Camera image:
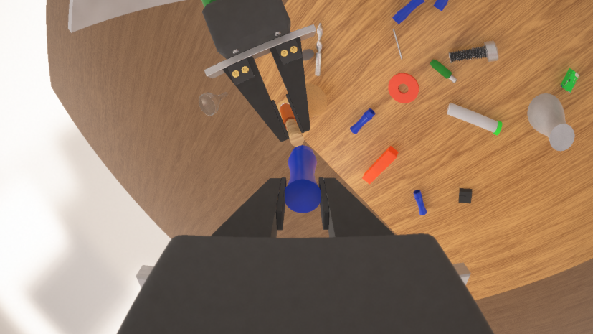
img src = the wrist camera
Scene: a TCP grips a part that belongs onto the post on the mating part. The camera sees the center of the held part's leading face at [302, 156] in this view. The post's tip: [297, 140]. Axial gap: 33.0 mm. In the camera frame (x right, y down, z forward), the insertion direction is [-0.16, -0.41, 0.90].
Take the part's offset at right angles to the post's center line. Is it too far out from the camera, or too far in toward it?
Too far out from the camera, 1.6 mm.

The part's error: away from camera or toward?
Away from the camera.

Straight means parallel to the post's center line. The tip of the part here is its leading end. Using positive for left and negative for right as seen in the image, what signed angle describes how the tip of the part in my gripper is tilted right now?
-6.4°

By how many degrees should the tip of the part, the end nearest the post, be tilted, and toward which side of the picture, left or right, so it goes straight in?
6.4° to the left

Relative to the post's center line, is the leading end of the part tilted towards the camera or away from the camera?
away

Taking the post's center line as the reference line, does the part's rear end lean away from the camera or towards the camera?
towards

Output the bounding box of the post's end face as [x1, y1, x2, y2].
[290, 133, 304, 146]

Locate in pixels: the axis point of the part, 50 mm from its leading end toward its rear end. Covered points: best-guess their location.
[302, 190]

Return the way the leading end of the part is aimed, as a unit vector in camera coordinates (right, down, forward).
[-0.04, -0.41, 0.91]

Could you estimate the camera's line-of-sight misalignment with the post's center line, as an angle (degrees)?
17.1 degrees

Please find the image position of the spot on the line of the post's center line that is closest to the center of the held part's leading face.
[302, 154]
